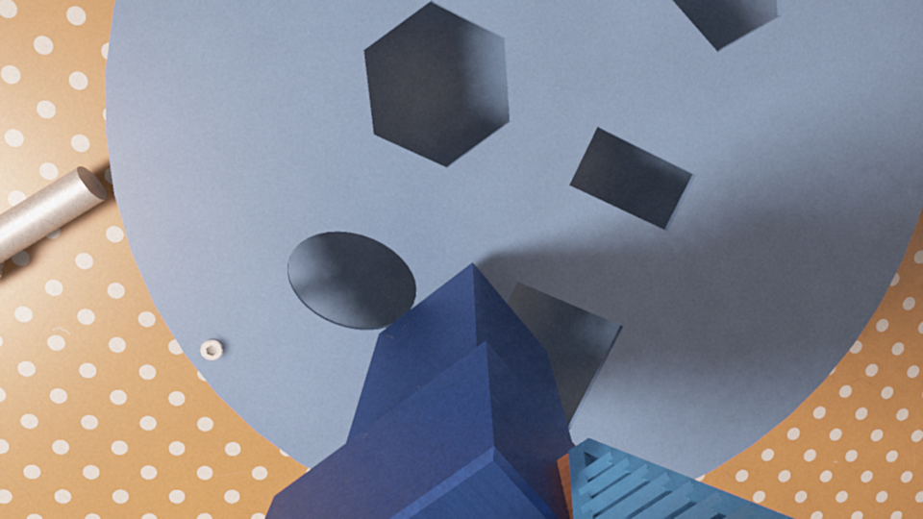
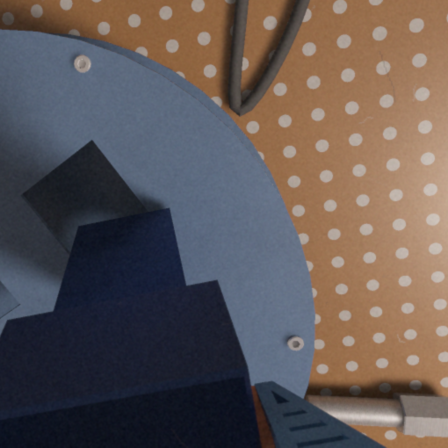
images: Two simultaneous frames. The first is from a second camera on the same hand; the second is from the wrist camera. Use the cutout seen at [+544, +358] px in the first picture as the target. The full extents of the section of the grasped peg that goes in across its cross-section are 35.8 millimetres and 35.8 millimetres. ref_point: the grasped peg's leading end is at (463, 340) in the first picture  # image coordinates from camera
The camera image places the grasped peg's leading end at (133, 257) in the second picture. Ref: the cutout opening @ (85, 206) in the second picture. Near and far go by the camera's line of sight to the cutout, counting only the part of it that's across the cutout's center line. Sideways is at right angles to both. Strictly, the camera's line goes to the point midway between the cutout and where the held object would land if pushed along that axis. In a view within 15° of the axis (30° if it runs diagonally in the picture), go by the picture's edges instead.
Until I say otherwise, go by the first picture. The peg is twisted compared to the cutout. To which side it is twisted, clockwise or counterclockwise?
Clockwise
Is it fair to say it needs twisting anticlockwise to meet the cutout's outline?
Yes
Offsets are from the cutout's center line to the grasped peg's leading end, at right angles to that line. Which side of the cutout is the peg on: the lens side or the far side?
the lens side
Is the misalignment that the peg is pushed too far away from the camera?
No
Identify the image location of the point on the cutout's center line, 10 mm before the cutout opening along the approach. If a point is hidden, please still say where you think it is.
(553, 370)
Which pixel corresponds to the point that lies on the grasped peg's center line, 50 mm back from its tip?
(463, 428)
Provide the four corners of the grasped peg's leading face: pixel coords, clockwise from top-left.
(384, 332), (472, 265), (541, 348), (454, 410)
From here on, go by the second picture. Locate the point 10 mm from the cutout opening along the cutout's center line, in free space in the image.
(79, 213)
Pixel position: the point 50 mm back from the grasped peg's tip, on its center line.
(133, 324)
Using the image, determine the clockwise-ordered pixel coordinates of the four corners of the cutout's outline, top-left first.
(20, 195), (92, 139), (152, 217), (79, 267)
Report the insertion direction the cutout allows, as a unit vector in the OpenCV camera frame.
[0.15, -0.28, 0.95]
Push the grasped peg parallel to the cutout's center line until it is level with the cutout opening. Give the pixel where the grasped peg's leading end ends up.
(134, 254)
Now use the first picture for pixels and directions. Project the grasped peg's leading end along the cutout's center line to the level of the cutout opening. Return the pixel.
(461, 336)
